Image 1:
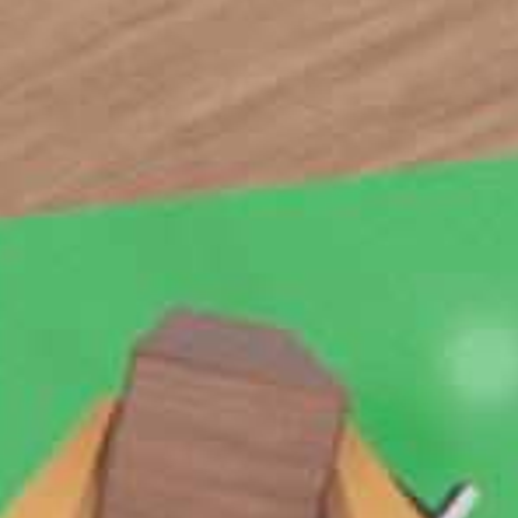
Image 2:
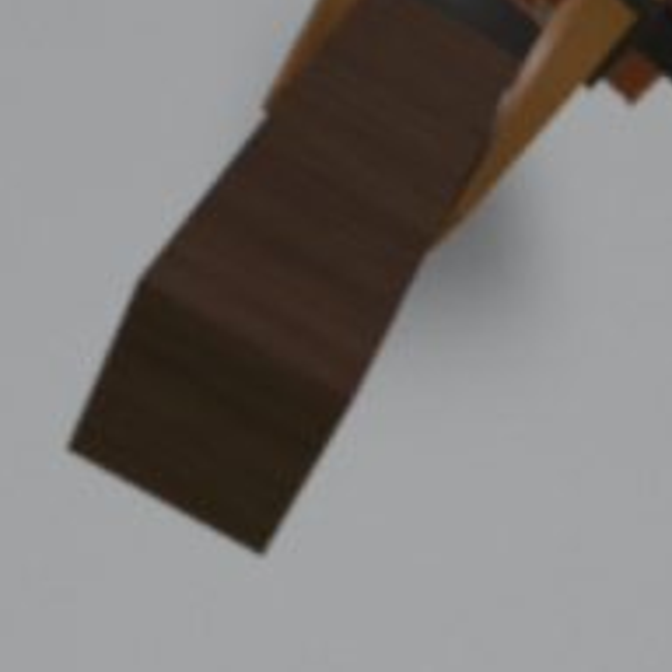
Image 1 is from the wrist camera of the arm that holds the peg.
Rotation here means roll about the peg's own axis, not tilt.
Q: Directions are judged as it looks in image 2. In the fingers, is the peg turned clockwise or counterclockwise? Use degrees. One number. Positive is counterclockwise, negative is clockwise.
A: 12
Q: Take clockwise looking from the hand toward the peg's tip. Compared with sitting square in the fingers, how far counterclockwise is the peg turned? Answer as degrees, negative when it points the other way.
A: -12
